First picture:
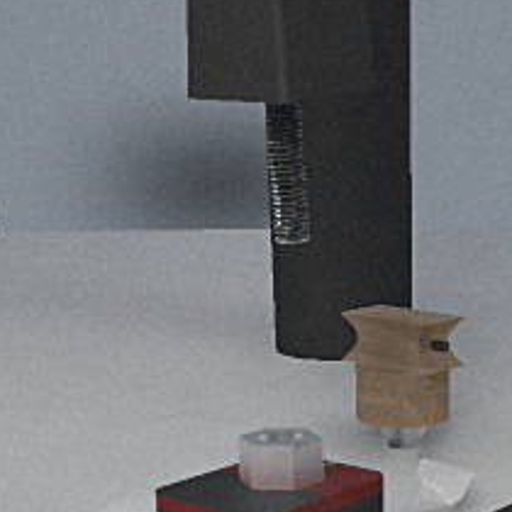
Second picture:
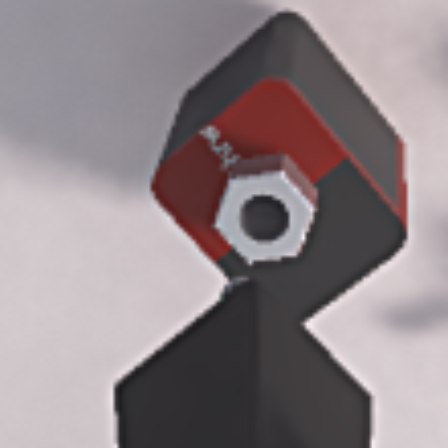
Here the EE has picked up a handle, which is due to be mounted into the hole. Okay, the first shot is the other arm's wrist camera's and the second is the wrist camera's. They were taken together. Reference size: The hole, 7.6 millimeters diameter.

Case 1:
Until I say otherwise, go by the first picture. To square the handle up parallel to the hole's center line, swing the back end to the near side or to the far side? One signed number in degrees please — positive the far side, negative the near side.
6
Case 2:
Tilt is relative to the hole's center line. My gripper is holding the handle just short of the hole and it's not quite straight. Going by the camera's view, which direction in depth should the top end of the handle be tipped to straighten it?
Away from the camera
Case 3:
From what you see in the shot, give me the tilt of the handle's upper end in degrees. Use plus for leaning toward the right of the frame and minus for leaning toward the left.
-2°
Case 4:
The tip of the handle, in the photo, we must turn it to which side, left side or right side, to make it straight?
left
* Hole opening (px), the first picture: (279, 436)
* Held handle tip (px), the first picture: (292, 240)
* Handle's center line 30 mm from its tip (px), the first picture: (278, 46)
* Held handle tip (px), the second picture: (242, 297)
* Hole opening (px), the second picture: (264, 218)
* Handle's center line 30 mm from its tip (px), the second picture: (244, 428)
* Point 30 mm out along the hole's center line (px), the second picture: (247, 310)
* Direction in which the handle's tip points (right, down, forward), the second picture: [-0.02, -0.64, 0.77]
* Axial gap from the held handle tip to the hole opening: 33.3 mm
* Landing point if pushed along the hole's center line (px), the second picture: (262, 196)
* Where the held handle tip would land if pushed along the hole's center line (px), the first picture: (299, 435)
